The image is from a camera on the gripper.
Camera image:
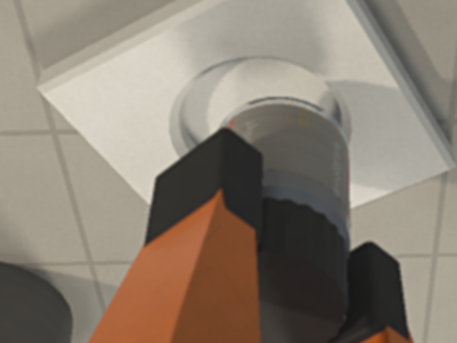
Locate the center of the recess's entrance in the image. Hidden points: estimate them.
(260, 131)

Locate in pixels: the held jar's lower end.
(281, 145)

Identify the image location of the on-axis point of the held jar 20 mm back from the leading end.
(275, 216)

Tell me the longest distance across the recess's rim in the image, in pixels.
164

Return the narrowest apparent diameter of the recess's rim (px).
126

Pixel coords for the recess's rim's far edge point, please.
(259, 190)

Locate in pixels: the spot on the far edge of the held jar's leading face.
(280, 188)

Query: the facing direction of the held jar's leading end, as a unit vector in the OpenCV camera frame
[0.05, -0.62, 0.78]

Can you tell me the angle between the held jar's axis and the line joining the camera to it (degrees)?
38

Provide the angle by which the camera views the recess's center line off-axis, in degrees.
40

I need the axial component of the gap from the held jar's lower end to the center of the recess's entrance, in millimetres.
8.3

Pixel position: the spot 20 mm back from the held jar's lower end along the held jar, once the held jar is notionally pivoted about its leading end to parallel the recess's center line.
(281, 220)

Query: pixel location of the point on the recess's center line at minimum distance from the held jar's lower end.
(259, 158)

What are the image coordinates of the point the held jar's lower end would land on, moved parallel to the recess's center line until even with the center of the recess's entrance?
(281, 118)

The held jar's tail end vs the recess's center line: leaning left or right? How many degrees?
3 degrees left

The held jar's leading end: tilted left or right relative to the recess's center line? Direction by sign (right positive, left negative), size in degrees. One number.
3

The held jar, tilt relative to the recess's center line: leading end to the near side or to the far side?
far side

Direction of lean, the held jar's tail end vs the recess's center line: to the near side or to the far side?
near side

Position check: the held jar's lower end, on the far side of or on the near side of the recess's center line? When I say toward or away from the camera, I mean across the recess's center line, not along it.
near side
